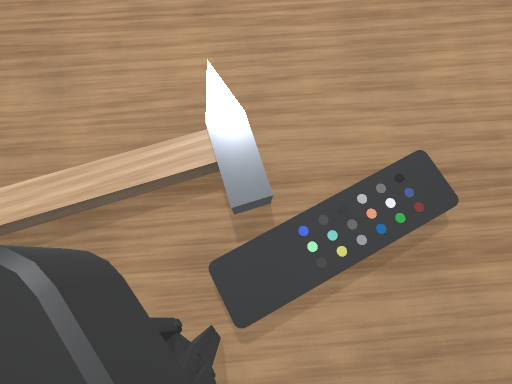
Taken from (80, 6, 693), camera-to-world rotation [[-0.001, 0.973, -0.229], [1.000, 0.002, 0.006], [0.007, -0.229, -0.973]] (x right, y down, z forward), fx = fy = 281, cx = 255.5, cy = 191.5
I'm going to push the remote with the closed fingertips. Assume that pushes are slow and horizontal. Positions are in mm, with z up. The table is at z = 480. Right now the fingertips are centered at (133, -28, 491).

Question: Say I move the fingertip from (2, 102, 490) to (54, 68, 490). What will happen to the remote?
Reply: It slides, and turns clockwise by about 10° (seen from above).
